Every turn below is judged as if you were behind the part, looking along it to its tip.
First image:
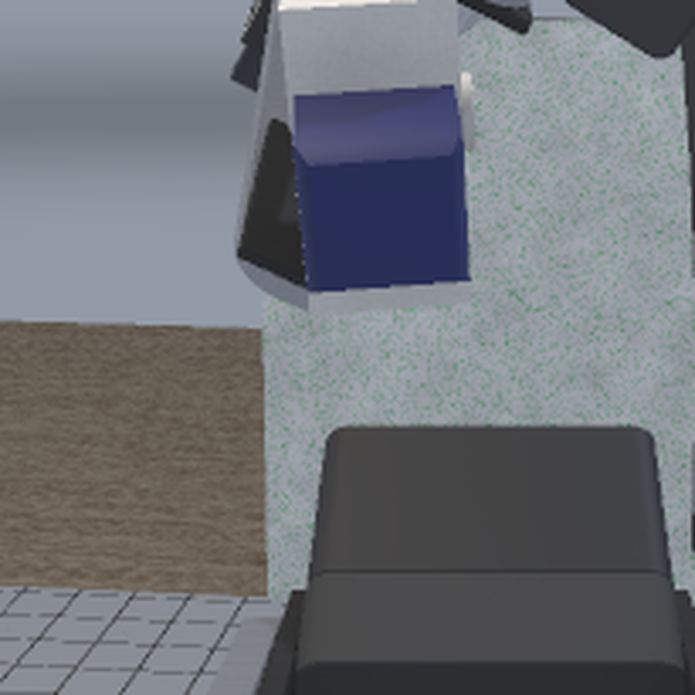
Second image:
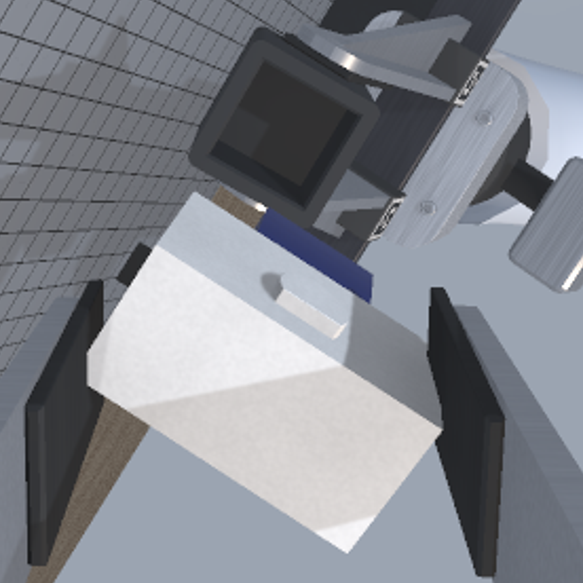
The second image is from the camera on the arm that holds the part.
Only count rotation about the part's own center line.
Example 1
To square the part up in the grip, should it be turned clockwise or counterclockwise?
counterclockwise
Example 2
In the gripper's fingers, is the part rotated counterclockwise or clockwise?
clockwise
